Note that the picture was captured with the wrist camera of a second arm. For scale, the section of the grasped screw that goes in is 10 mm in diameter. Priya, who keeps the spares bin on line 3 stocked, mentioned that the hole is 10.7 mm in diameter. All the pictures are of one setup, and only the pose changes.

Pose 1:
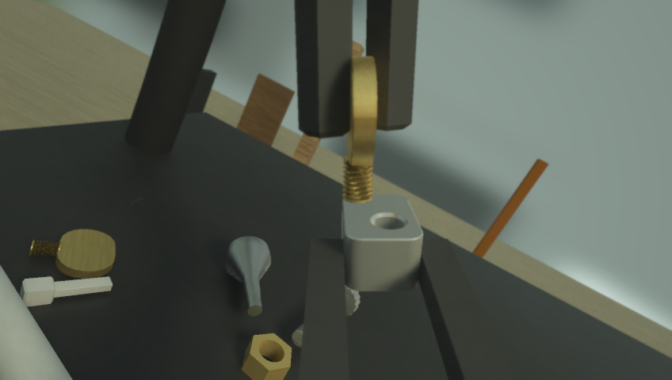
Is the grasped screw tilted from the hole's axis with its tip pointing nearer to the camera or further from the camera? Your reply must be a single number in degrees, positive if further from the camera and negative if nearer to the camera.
-6
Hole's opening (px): (389, 220)

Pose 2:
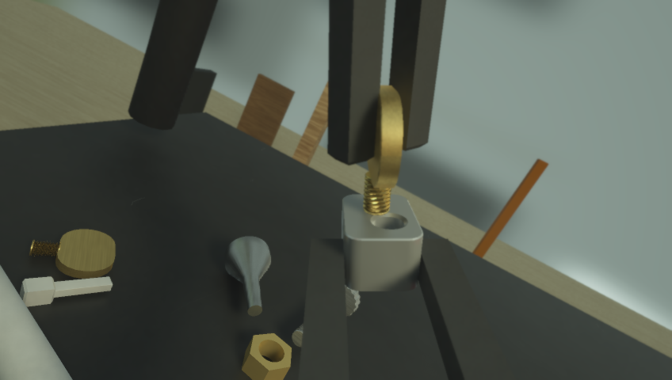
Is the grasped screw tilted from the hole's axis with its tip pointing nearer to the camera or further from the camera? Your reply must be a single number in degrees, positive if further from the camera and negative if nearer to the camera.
2
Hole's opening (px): (389, 220)

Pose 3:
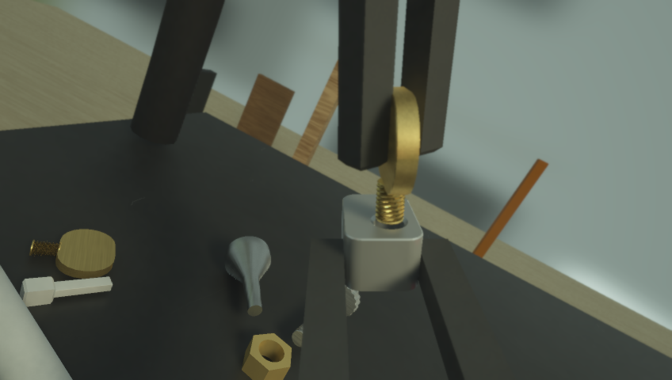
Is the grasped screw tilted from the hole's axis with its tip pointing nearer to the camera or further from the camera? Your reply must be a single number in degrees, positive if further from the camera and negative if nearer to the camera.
0
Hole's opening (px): (389, 220)

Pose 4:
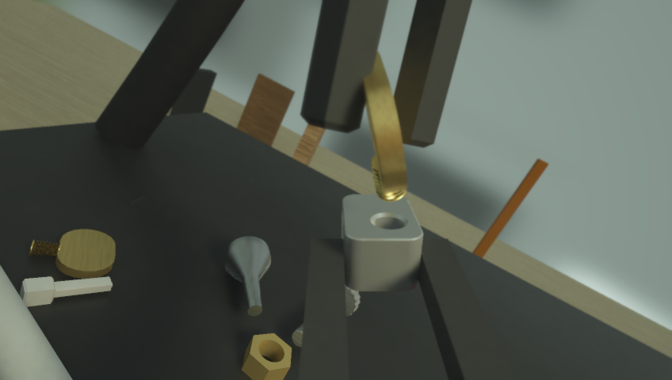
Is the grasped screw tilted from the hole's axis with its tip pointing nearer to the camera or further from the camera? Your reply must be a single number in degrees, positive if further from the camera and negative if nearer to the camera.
24
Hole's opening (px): (389, 220)

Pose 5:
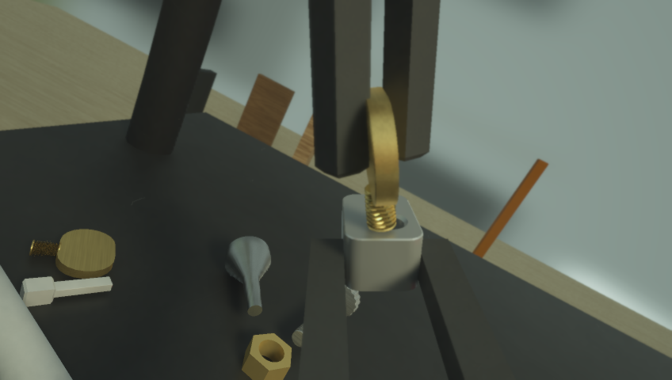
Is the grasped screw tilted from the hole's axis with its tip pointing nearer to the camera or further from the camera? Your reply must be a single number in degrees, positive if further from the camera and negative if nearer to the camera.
5
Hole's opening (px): (389, 220)

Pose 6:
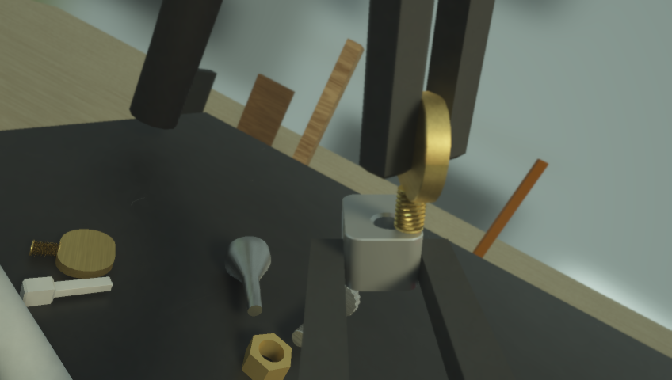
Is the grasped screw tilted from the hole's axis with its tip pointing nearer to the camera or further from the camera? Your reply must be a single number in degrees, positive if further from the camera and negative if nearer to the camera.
-2
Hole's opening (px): (389, 220)

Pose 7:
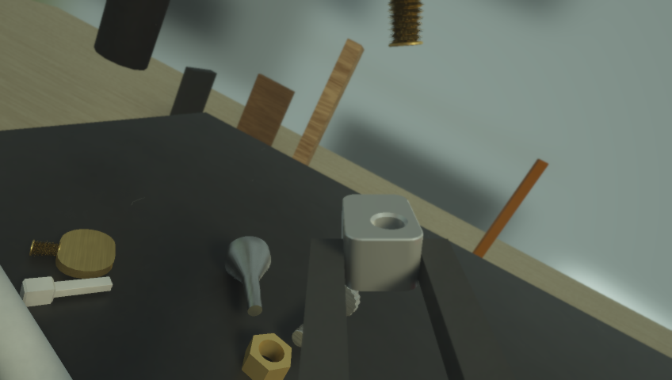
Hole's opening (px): (389, 220)

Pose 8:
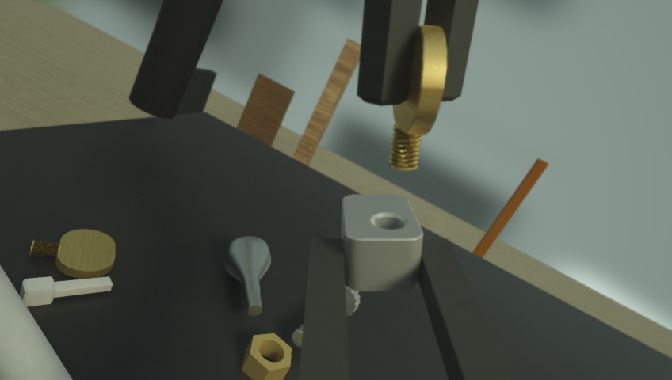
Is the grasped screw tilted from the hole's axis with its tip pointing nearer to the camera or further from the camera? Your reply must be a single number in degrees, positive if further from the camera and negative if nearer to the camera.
-1
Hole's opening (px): (389, 220)
